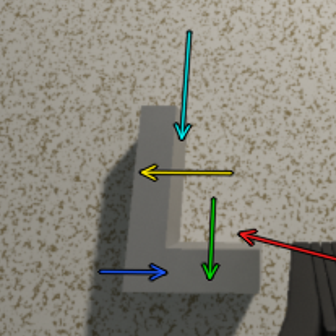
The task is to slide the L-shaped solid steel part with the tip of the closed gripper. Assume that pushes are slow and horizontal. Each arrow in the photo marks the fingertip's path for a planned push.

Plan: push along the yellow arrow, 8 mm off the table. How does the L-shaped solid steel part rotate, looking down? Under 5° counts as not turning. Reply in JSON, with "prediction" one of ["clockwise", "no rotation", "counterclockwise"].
{"prediction": "counterclockwise"}
